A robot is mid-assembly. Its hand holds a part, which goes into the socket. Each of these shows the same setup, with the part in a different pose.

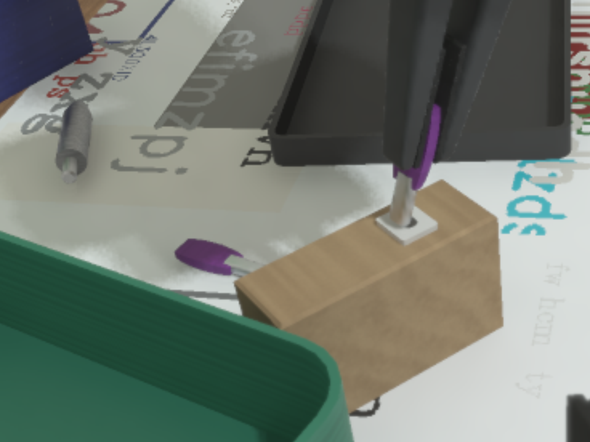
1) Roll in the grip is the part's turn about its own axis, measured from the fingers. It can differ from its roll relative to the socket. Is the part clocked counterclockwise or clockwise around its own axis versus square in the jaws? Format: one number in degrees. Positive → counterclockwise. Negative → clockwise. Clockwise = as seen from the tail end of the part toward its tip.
9

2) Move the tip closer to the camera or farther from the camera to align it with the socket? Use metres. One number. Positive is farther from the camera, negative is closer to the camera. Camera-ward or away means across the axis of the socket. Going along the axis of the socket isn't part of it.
0.0012

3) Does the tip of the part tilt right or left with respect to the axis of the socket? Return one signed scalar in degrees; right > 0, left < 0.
-17

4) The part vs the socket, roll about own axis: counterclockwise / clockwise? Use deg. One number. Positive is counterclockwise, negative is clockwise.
13

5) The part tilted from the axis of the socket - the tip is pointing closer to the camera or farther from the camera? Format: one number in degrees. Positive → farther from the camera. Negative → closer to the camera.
-3

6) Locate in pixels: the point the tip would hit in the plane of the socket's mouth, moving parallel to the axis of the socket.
[400, 224]

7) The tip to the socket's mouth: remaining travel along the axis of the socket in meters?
0.0016 m

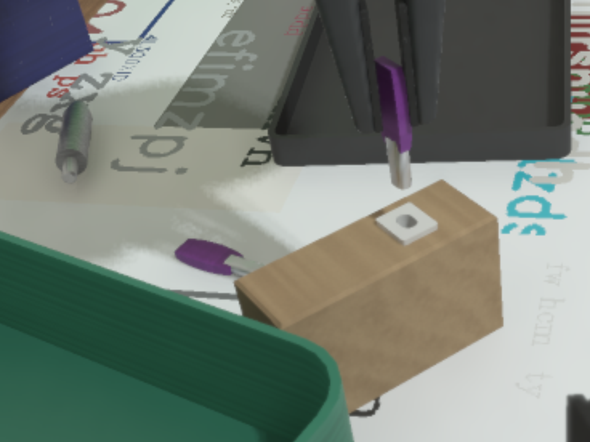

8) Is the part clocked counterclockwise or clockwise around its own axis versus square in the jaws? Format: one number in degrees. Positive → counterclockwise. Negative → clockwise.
27

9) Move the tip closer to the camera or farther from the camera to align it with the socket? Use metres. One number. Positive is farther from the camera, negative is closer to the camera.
-0.0001

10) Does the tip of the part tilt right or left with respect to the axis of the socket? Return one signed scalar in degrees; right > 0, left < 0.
0

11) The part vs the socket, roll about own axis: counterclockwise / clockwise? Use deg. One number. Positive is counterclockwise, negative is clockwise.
0

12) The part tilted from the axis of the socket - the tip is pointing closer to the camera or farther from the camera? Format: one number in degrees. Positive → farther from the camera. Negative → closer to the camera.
0

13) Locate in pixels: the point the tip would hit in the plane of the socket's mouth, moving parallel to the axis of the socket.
[406, 220]

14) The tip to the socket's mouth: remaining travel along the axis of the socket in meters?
0.0119 m

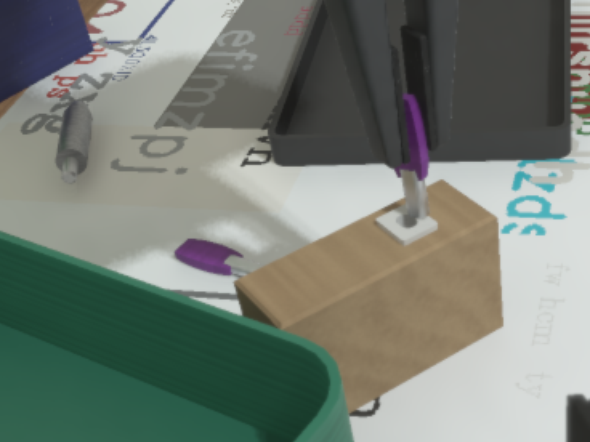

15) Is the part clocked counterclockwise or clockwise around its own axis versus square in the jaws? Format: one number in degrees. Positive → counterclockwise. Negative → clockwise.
24

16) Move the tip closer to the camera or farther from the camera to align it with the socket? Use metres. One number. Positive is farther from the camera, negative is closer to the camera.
-0.0021

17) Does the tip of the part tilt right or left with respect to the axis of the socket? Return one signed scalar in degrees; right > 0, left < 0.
3

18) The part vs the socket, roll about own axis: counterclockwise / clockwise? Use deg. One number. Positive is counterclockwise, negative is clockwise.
24

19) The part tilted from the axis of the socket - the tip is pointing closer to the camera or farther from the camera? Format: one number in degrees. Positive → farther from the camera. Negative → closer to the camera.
-5

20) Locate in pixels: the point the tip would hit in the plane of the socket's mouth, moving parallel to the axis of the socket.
[419, 215]

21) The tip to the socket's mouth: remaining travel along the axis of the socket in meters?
0.0004 m

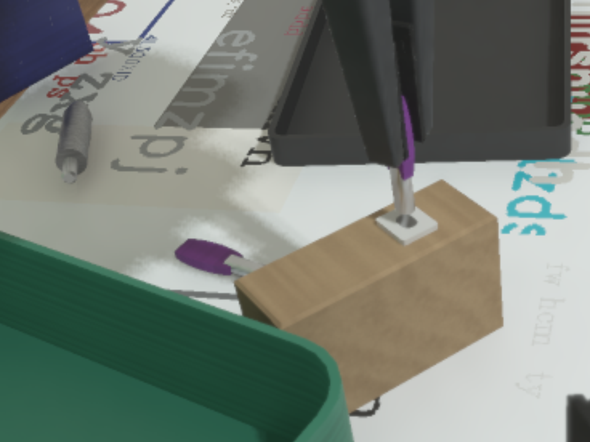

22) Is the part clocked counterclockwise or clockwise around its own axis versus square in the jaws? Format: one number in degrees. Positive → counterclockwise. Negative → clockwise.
-26

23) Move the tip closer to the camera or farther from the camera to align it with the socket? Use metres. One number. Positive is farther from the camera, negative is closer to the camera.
0.0001

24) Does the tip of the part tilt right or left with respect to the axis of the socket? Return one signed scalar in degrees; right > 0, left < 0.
0

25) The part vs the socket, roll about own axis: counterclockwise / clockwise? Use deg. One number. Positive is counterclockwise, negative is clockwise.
0

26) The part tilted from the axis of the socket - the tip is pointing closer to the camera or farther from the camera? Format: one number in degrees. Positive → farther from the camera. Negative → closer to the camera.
0

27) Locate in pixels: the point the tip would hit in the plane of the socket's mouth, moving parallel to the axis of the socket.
[406, 221]

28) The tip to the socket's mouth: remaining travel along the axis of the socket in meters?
0.0041 m

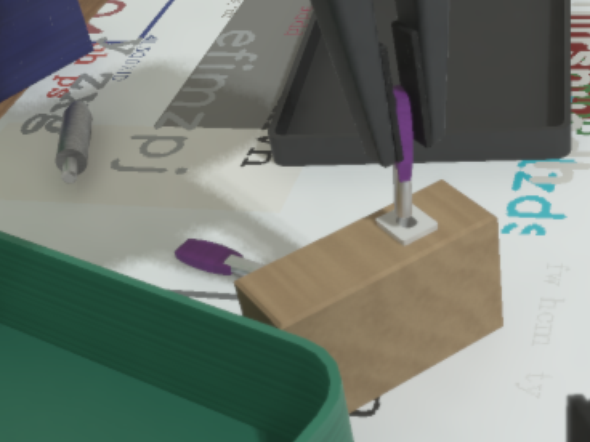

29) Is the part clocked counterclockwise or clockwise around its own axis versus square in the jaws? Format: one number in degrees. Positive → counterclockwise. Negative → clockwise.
-21

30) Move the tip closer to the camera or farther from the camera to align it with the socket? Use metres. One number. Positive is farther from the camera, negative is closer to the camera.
0.0011

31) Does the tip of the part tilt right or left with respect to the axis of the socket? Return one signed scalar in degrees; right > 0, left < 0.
-4

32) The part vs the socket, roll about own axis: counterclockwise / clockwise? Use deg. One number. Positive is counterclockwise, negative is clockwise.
-21

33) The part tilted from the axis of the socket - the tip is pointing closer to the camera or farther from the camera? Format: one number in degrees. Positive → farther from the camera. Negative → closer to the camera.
-3

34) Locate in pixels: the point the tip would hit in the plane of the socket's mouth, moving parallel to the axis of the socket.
[404, 223]

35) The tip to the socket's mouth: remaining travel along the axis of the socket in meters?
0.0038 m

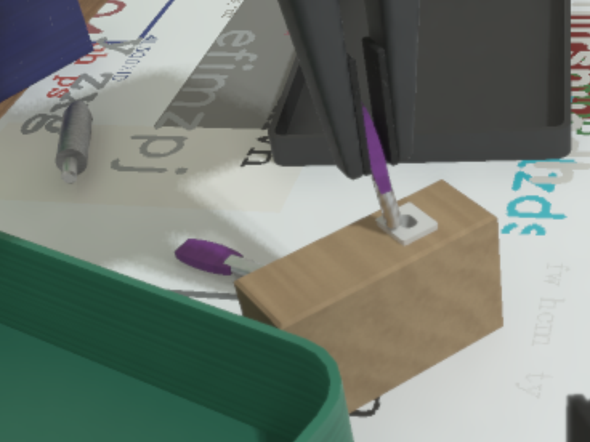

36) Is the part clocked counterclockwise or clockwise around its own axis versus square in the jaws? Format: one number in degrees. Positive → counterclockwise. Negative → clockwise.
-12

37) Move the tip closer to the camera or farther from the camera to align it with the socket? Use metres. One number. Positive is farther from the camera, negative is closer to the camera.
0.0018

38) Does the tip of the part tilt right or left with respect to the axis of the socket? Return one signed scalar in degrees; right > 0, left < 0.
8

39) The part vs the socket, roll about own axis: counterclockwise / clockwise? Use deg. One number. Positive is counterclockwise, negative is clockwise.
-19

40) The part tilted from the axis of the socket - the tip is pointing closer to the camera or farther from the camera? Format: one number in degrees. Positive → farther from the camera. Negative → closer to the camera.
-2

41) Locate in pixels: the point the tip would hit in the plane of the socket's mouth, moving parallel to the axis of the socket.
[394, 226]

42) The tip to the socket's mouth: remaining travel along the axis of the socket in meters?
0.0017 m

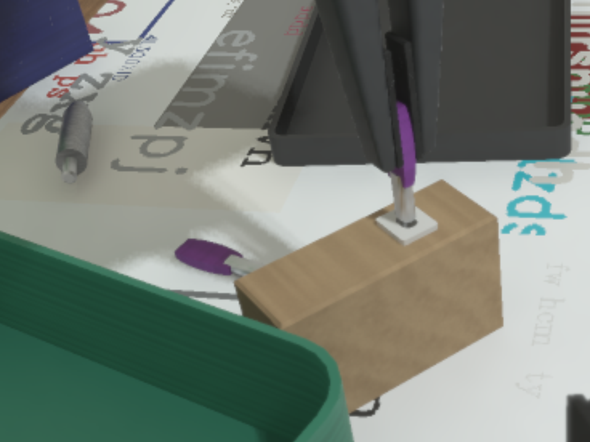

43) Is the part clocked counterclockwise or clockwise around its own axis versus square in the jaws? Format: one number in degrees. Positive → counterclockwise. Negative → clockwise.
0

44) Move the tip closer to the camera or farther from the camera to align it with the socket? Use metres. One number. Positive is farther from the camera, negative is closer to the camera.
0.0000

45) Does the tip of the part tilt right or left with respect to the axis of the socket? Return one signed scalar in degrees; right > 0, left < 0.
0

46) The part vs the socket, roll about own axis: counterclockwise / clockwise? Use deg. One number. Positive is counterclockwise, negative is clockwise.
0

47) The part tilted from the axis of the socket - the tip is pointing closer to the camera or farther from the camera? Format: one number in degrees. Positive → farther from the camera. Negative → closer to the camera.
0

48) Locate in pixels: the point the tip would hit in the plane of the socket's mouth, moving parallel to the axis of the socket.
[406, 221]

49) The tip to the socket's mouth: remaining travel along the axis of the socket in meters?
0.0016 m
